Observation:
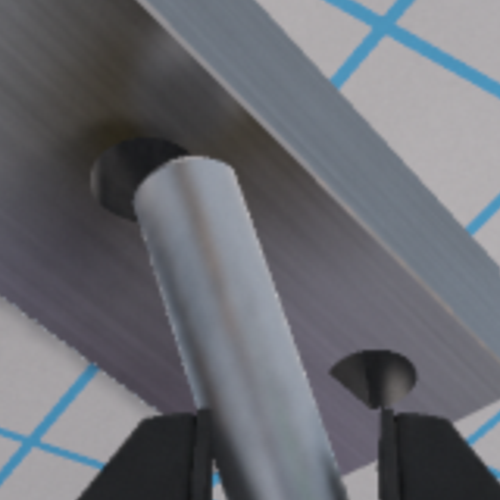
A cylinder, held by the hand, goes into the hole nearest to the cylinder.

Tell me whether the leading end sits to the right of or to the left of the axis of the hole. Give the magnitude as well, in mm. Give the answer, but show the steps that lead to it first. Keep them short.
Leading end at [181, 180], hole at [147, 181]
Gap along the axis ≈ 4.5 mm
Pushed straight in, it lands at [180, 141]
Its miss has a component of 33.4 px to the right
Scale that way ≈ 12.88 px/mm
Offset = 33.4 / 12.88 = 2.6 mm
Answer: Right, 2.6 mm
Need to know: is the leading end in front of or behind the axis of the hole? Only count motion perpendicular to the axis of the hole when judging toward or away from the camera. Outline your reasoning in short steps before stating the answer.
Leading end at [181, 180], hole at [147, 181]
Gap along the axis ≈ 4.5 mm
Pushed straight in, it lands at [180, 141]
Its miss has a component of 40.1 px toward the viewer
Scale that way ≈ 9.88 px/mm
Offset = 40.1 / 9.88 = 4.1 mm
Answer: In front
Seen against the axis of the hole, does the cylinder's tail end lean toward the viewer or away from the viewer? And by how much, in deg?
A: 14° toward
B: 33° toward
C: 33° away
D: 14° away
D
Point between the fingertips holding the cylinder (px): [295, 437]
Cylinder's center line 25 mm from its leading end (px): [280, 477]
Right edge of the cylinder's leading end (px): [218, 172]
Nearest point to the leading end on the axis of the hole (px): [147, 220]
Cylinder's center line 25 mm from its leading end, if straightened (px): [188, 442]
